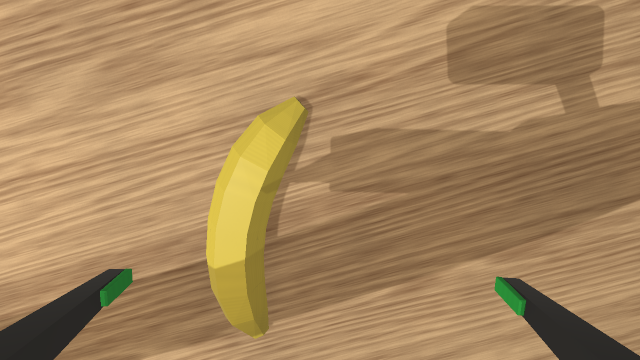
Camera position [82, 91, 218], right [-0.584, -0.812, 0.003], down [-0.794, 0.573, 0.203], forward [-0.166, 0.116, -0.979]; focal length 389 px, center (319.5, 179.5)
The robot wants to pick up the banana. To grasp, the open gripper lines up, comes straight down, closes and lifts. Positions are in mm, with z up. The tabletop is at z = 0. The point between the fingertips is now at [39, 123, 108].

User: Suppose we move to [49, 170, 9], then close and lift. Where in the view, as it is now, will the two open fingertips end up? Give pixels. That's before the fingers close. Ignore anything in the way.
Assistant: [141, 229] and [337, 234]

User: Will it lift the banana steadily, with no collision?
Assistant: Yes.

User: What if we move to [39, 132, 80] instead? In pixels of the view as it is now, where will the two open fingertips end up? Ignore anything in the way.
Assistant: [149, 255] and [442, 262]

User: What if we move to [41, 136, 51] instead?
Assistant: [168, 231] and [412, 237]

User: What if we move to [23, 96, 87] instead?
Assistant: [249, 242] and [557, 249]

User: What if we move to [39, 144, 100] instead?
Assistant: [96, 299] and [430, 306]
